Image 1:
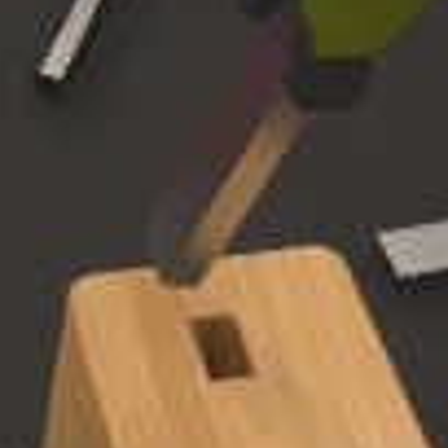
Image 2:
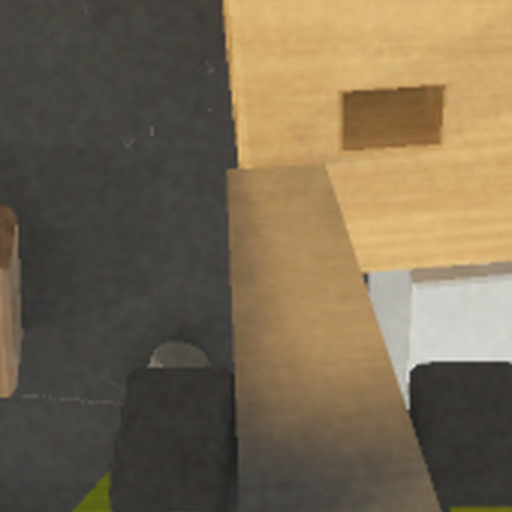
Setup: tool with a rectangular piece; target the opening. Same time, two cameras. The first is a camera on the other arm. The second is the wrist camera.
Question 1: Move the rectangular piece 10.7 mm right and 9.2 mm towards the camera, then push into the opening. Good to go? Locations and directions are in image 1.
Not yet. Swing the rectangular piece's tail end 14 deg left and 9 deg towards the camera, pivoting on its tip. Then make that move, and slide it straight in.
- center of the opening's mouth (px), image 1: (221, 345)
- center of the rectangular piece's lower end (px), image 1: (169, 260)
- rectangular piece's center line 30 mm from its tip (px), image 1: (251, 128)
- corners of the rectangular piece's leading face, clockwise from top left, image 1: (142, 232), (177, 235), (197, 288), (161, 286)
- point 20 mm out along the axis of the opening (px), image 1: (243, 264)
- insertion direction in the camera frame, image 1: [-0.06, 0.76, 0.64]
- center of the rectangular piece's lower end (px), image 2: (277, 195)
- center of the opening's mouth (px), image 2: (392, 120)
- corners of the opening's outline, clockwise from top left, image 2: (341, 93), (446, 86), (441, 146), (341, 153)
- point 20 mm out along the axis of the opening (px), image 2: (425, 229)
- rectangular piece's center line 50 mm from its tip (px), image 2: (317, 420)
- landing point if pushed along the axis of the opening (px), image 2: (273, 170)
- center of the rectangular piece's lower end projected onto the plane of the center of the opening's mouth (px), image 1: (165, 280)
